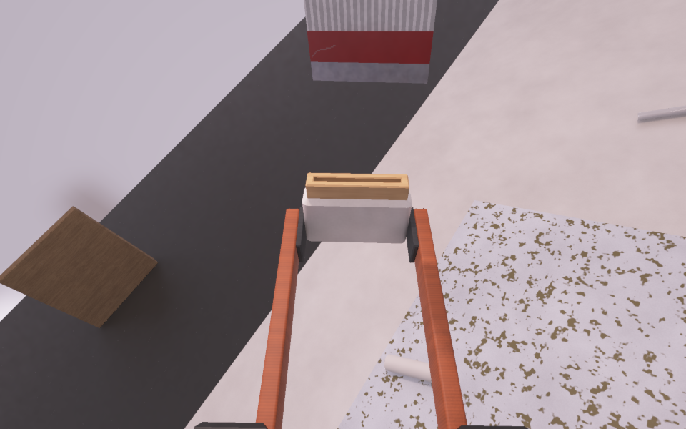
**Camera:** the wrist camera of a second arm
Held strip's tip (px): (368, 80)
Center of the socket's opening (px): (357, 179)
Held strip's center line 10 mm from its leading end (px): (368, 30)
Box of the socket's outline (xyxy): [313, 176, 401, 182]
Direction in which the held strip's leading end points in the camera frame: [0.06, 0.69, 0.72]
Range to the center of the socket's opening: 10.1 cm
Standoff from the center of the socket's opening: 31 mm
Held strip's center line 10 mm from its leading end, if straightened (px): (371, 30)
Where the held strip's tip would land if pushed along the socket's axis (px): (363, 190)
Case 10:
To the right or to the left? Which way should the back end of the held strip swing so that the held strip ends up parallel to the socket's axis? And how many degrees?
2.9° right
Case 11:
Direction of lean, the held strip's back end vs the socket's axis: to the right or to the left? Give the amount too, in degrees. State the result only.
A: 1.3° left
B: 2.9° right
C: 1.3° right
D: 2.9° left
D
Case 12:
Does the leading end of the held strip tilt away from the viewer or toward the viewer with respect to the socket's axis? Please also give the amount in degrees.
0.8° away
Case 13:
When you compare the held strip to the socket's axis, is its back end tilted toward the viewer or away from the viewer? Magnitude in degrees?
0.8° toward
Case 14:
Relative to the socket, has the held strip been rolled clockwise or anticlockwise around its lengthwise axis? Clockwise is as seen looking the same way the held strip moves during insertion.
Clockwise
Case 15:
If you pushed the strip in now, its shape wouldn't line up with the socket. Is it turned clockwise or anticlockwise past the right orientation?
It's turned clockwise past it.
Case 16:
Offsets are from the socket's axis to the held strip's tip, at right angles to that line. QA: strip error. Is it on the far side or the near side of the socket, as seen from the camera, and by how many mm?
Near side, 5 mm
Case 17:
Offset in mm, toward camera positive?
5 mm
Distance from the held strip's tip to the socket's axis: 5 mm
